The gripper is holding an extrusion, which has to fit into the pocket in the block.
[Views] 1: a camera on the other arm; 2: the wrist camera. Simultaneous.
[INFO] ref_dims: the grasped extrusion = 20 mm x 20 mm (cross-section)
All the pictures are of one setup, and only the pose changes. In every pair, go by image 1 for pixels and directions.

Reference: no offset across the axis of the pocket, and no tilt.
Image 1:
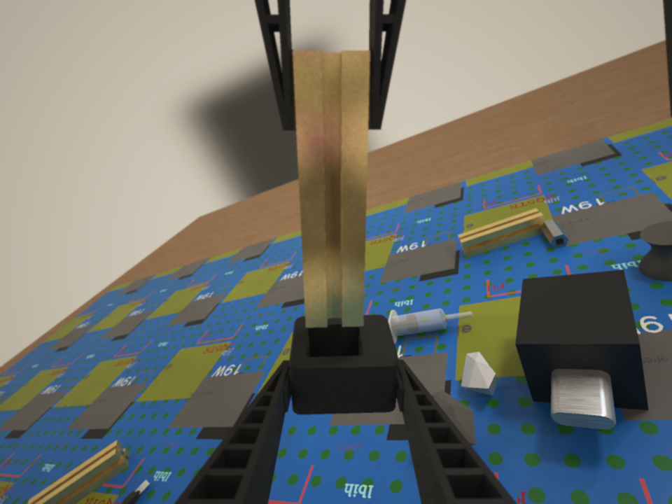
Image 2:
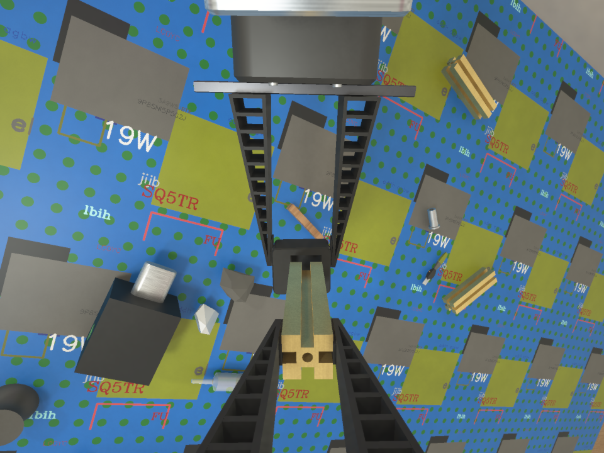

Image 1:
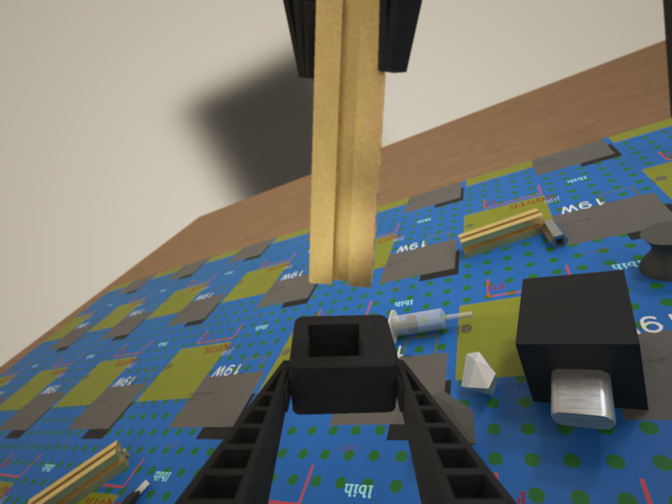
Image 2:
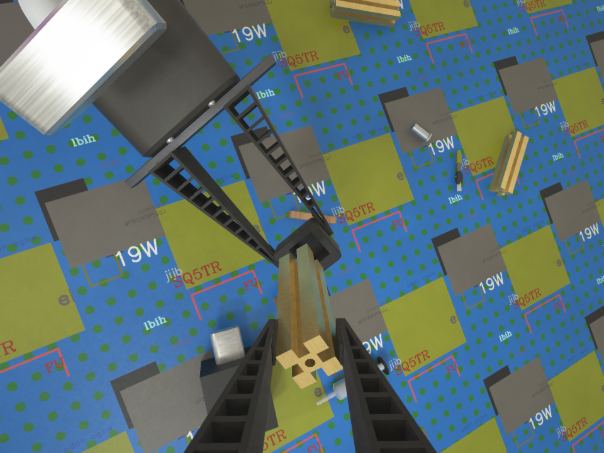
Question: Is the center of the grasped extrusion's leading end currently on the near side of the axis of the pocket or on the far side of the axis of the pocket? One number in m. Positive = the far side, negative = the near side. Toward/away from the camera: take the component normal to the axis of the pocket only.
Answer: -0.0033

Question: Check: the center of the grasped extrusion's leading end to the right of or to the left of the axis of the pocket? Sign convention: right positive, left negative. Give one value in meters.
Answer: 0.0034

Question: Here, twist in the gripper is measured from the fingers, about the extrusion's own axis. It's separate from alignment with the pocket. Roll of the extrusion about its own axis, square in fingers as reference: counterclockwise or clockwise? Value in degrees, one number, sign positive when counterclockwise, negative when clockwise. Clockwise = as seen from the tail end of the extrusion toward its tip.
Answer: 30

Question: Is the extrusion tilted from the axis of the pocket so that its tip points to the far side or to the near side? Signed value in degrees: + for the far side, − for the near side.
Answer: -11

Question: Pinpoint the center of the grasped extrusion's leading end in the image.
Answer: [343, 277]

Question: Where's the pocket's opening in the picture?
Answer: [334, 339]

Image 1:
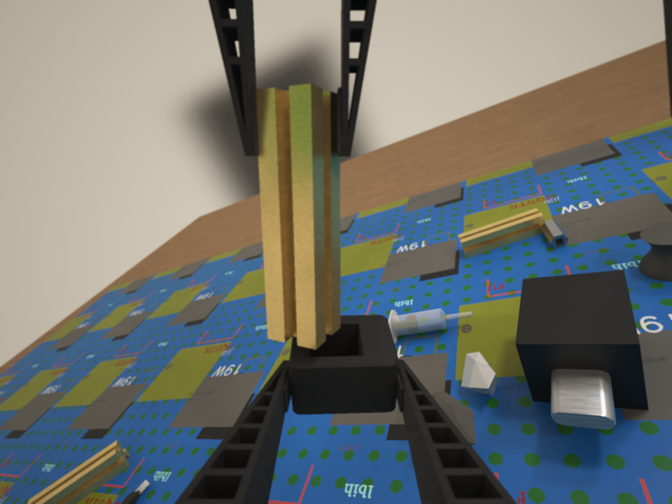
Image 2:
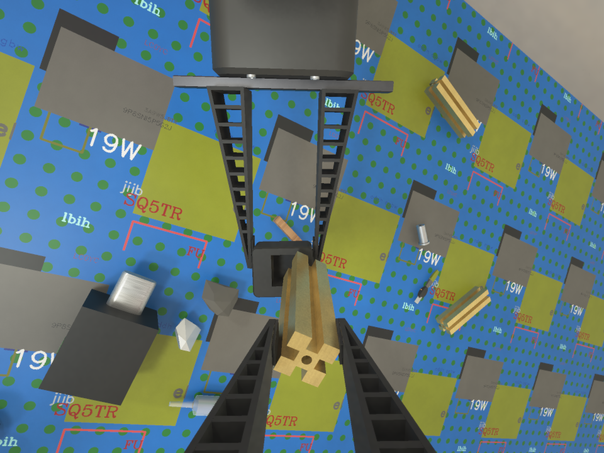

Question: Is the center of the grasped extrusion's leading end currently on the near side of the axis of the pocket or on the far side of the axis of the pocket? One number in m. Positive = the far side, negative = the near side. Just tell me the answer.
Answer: -0.0004

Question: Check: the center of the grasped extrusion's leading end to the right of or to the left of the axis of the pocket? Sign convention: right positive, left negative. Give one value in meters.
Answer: -0.0110

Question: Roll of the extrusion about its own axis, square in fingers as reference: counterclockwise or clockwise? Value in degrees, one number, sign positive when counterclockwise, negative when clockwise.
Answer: -27

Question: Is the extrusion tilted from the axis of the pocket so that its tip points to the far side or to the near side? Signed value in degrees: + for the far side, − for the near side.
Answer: -9

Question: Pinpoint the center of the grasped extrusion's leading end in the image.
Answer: [305, 332]

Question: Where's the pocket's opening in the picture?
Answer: [334, 339]

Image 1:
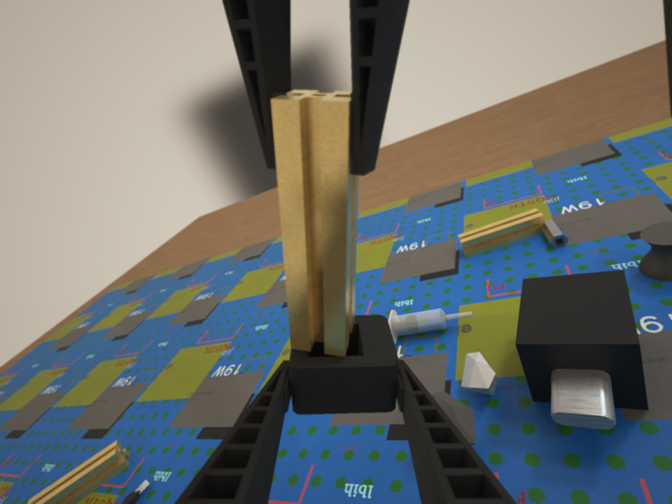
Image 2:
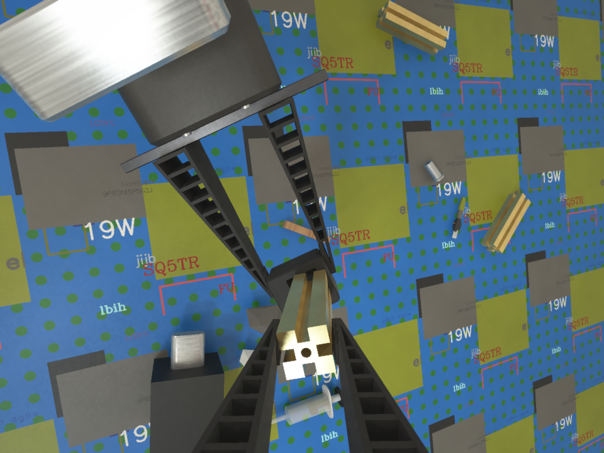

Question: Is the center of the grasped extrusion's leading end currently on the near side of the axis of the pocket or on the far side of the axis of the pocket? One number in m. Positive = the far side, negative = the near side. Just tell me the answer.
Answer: 0.0001

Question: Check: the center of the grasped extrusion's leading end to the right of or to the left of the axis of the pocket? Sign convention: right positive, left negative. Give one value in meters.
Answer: -0.0039

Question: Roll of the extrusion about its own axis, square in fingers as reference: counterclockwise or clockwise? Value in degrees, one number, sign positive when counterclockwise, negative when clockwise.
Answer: 11

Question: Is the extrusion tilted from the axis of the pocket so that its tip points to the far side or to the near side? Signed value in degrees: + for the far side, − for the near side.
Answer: 7

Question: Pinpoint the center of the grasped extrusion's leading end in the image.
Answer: [324, 334]

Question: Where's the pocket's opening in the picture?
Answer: [334, 339]

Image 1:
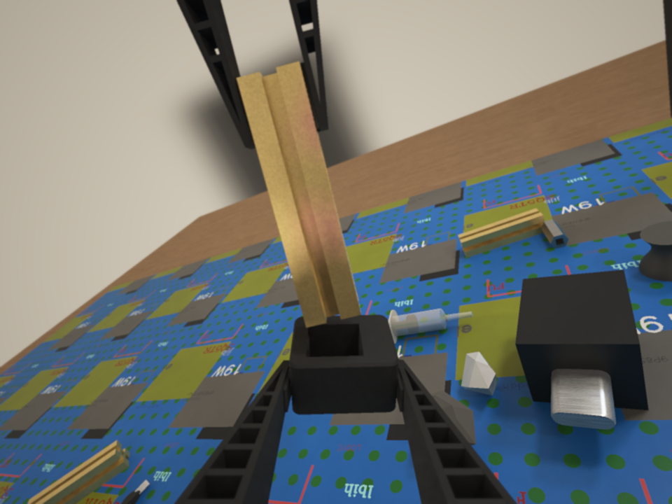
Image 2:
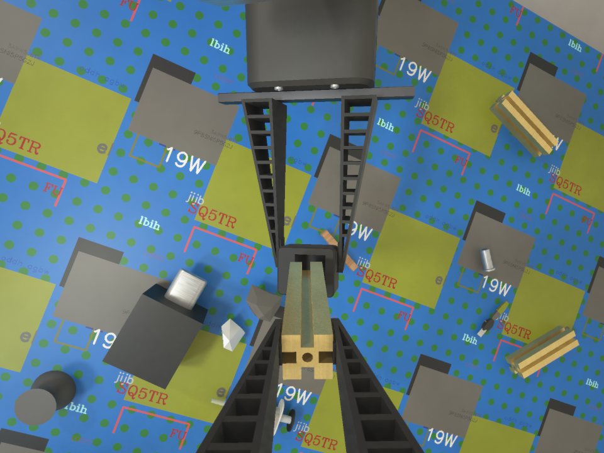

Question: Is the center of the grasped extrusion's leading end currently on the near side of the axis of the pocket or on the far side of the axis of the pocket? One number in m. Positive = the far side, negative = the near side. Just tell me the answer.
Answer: 0.0024

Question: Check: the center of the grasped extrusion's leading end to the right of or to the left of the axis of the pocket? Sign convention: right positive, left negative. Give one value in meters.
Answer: -0.0001

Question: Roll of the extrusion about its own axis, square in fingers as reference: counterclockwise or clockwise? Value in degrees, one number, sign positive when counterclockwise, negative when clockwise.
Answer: 0

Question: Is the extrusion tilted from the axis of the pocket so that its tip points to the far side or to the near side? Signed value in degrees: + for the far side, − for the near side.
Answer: -12

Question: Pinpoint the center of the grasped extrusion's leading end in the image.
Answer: [333, 311]

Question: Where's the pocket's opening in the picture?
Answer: [334, 339]
